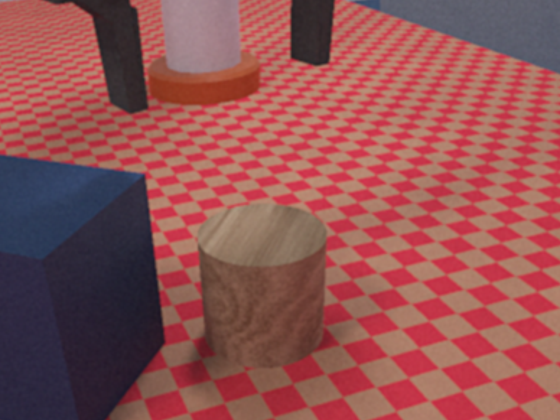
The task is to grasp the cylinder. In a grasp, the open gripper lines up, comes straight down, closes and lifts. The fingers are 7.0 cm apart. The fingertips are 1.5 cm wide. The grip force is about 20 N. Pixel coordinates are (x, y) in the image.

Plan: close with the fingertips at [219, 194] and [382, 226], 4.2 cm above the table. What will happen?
It slips out as the fingers close.
